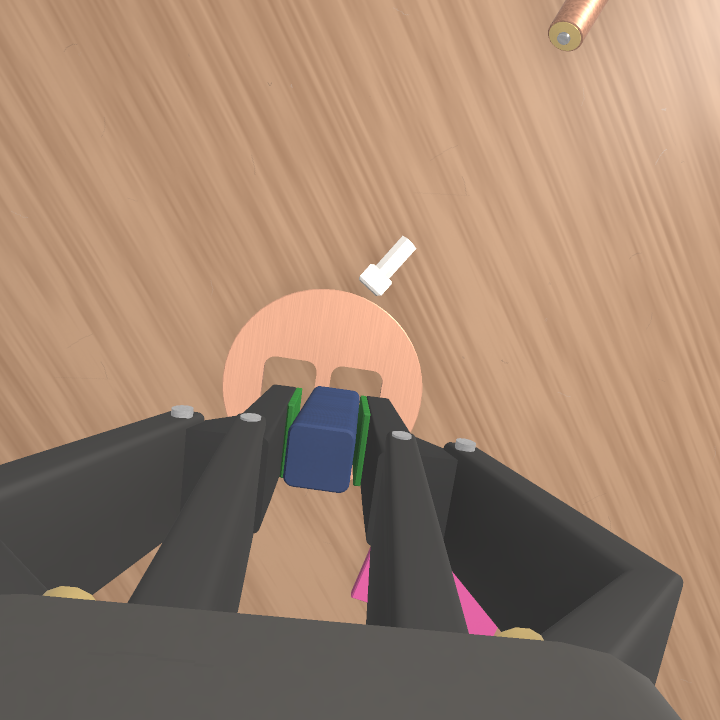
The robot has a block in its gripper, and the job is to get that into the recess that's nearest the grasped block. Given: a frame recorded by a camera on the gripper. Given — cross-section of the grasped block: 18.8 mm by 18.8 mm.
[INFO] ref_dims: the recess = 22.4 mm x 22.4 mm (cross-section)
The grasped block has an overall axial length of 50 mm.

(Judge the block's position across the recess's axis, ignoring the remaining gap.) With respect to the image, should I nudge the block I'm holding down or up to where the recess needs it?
up
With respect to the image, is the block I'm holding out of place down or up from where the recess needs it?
down
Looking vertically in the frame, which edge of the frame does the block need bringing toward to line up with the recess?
The top edge
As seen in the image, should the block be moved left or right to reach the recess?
Right
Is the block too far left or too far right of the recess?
left
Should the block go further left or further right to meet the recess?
right
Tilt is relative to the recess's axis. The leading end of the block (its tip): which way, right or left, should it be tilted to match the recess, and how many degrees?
Left, 4°
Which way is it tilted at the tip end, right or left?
right
